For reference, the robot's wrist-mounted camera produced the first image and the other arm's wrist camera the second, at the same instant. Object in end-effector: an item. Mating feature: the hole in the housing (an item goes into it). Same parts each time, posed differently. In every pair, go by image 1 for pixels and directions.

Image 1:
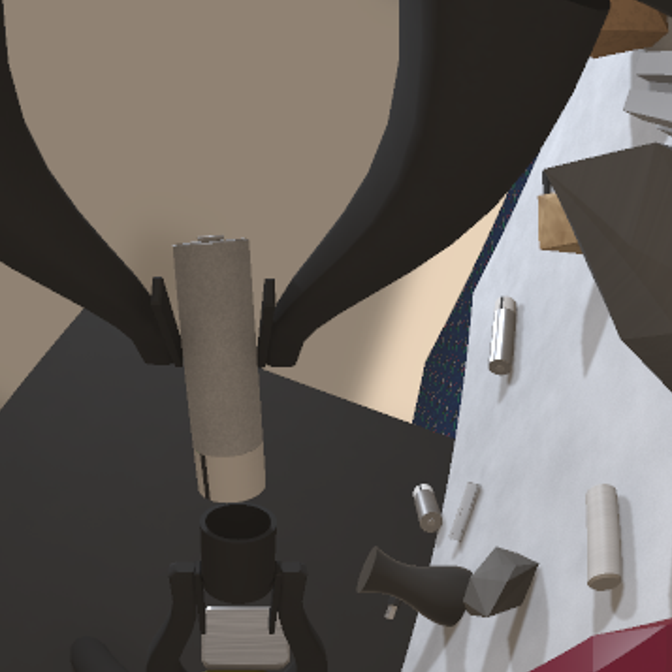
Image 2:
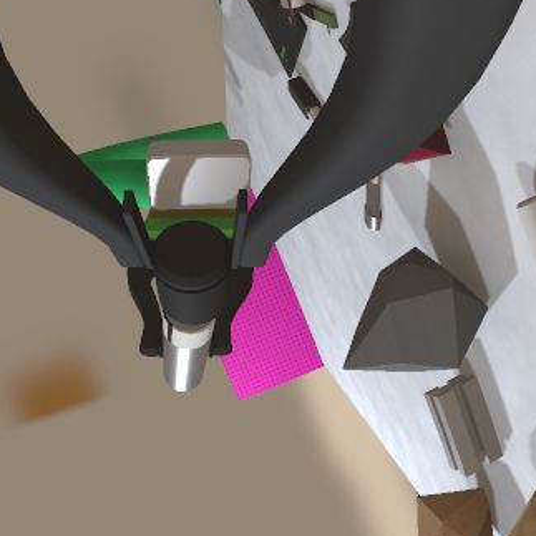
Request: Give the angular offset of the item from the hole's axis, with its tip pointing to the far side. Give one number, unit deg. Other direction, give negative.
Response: 0
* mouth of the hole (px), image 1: (238, 521)

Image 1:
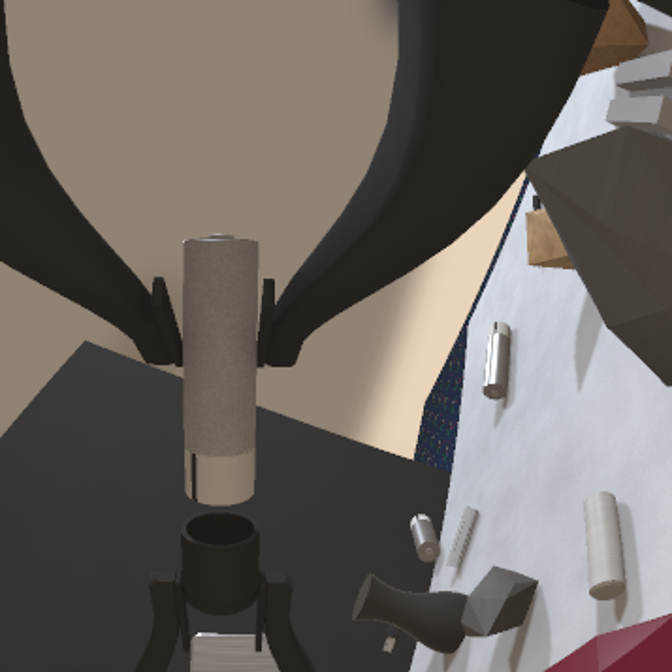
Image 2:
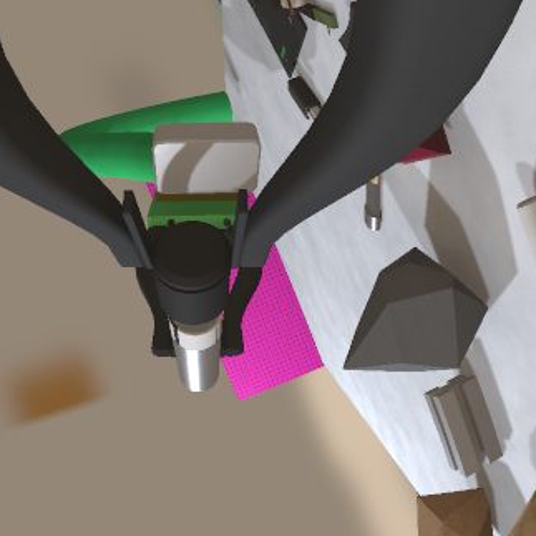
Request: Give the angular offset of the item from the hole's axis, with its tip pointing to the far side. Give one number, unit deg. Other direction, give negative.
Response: 1
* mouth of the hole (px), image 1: (220, 527)

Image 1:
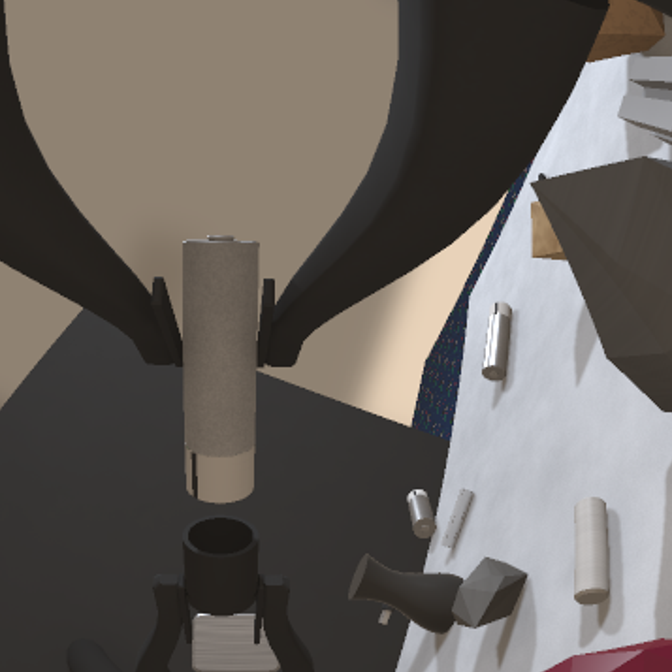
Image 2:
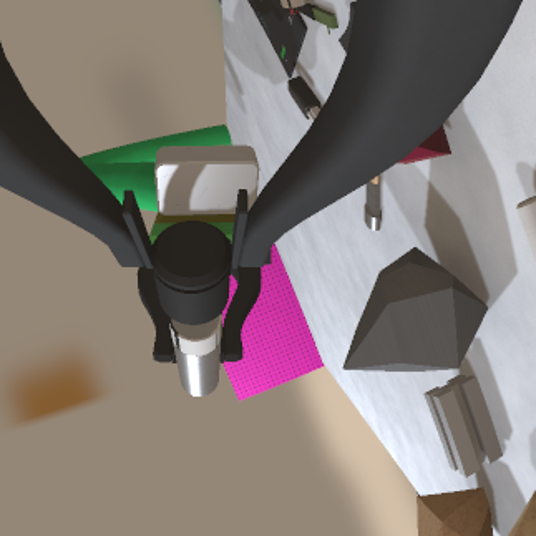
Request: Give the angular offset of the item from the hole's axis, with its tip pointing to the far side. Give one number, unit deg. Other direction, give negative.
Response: 0
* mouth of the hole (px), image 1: (220, 535)

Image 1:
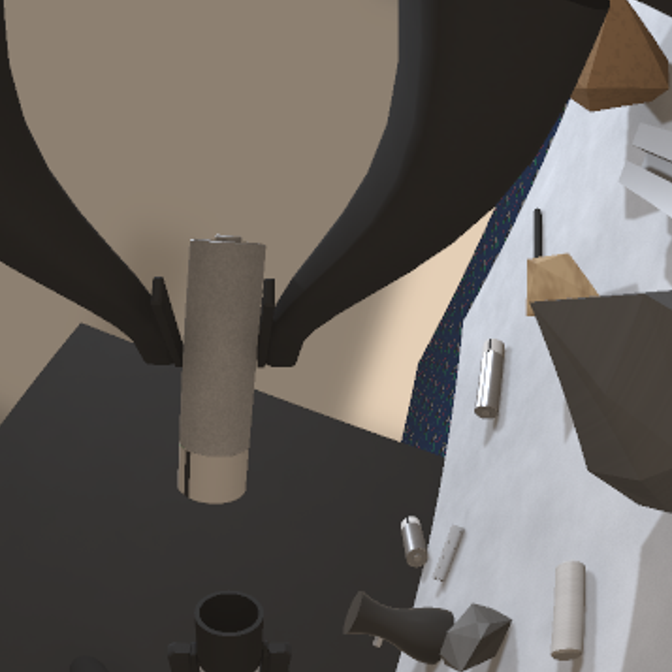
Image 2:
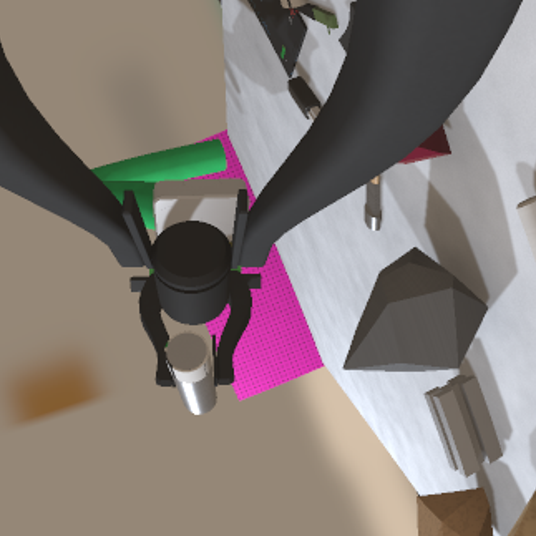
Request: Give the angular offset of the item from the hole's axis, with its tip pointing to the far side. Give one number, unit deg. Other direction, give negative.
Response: -1
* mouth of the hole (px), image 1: (228, 612)
